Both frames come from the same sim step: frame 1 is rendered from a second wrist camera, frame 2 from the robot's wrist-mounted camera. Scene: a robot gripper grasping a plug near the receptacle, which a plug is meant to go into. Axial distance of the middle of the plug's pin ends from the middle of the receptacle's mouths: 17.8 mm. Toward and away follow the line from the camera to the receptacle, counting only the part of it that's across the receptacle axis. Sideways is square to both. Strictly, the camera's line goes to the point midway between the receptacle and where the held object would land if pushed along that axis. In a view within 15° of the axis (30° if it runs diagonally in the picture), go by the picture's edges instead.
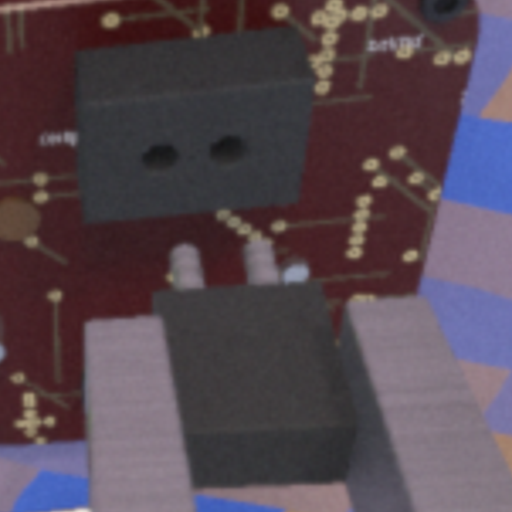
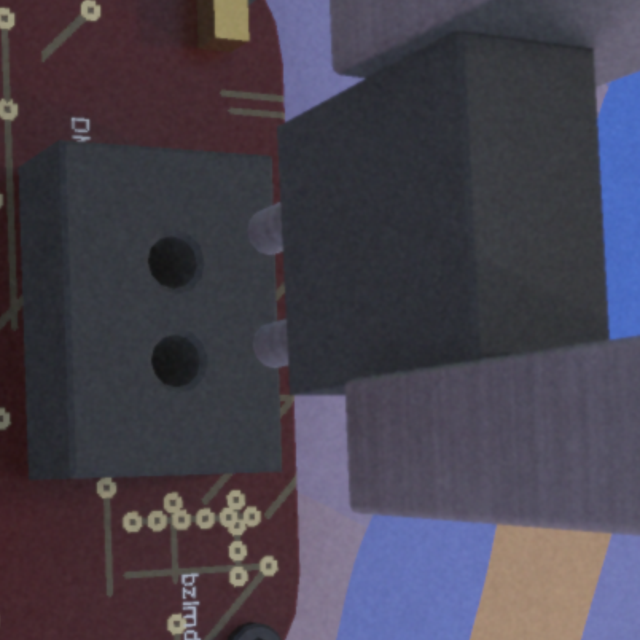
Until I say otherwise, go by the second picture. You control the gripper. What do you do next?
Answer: It's lined up and straight, so slide it straight in.
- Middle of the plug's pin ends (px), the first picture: [220, 253]
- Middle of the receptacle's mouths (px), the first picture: [194, 156]
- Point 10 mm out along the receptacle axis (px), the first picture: [206, 208]
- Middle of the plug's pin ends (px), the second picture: [270, 289]
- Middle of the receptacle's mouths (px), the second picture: [176, 311]
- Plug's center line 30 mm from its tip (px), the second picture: [524, 202]
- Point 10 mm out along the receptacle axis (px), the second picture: [227, 296]
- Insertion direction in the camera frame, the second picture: [-0.46, 0.02, 0.89]
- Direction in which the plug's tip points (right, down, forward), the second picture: [-0.48, 0.05, 0.88]
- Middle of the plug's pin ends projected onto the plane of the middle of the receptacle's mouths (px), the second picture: [174, 315]
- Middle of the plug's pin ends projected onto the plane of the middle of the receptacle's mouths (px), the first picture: [197, 157]

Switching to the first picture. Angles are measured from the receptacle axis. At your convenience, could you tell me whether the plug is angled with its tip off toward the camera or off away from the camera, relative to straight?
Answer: Away

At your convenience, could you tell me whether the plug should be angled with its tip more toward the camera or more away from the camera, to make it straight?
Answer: Toward
